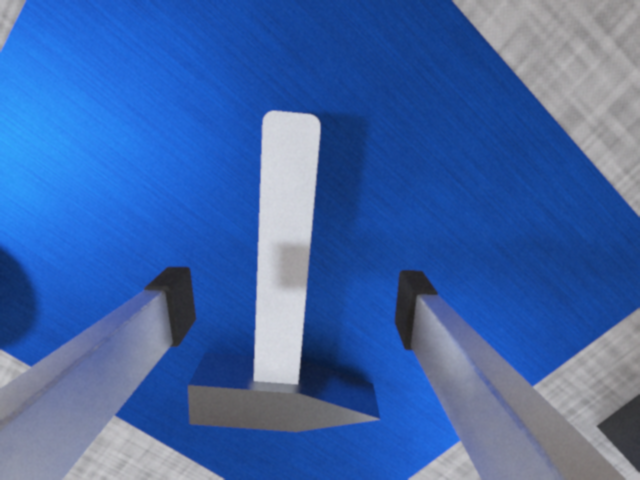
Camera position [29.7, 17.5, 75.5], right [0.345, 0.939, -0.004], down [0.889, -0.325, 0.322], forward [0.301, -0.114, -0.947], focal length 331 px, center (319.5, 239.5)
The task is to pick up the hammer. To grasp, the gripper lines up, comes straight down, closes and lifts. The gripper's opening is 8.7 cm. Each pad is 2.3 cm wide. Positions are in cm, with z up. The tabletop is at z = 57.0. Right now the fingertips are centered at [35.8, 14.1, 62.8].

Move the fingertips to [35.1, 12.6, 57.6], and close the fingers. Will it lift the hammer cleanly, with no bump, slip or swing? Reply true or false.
false

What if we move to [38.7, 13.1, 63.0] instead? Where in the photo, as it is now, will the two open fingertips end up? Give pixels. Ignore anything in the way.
[201, 356] and [393, 359]

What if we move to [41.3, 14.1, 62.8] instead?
[246, 391] and [428, 394]
